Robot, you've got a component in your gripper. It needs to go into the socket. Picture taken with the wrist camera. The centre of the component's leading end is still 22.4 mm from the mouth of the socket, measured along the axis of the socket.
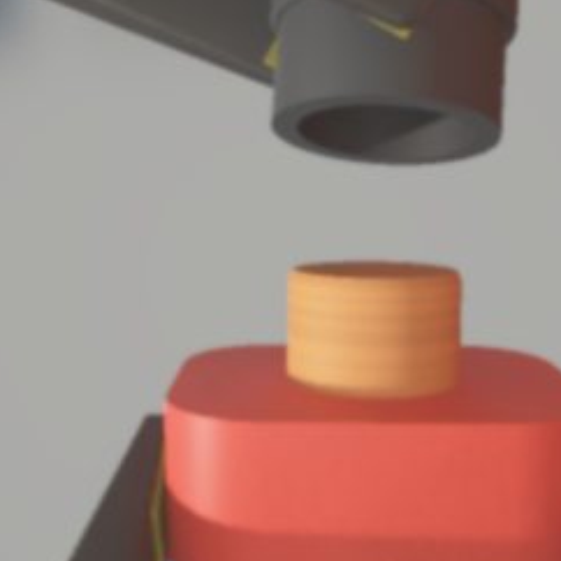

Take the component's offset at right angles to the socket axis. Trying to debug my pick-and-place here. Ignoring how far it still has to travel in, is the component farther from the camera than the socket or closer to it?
Closer

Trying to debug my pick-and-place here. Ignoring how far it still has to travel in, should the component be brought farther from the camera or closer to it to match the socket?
Farther

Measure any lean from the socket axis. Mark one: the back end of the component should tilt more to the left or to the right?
left

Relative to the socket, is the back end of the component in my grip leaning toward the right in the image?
Yes

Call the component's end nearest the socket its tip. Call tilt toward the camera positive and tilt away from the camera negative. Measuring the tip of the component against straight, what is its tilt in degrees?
+15°
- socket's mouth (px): x=384, y=134
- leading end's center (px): x=374, y=269
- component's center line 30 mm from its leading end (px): x=371, y=483
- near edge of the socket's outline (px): x=386, y=104
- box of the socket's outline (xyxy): [297, 104, 474, 158]
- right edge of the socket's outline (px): x=473, y=139
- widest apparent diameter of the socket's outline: 178 px
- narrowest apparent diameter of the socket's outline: 54 px
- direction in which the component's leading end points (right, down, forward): [0.00, -0.99, -0.12]
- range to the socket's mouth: 14.0 cm
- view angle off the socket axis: 73°
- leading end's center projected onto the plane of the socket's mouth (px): x=385, y=110
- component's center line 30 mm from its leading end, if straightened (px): x=358, y=495
